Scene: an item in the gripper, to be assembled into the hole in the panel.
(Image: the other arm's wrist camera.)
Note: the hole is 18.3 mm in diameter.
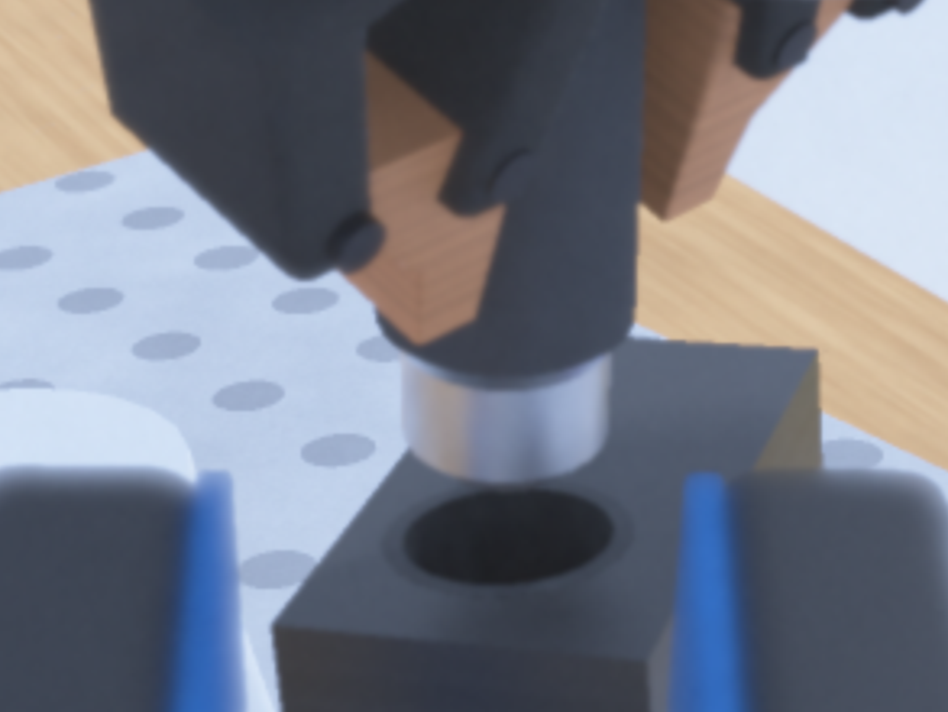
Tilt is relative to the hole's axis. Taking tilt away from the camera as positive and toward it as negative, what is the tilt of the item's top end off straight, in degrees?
-7°
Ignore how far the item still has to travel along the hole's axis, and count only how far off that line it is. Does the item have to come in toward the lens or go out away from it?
in
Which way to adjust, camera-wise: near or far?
Near.
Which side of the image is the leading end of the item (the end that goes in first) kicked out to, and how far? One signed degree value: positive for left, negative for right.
4°
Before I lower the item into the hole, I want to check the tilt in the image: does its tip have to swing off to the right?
Yes
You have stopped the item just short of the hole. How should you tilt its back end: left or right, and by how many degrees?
Left, 4°
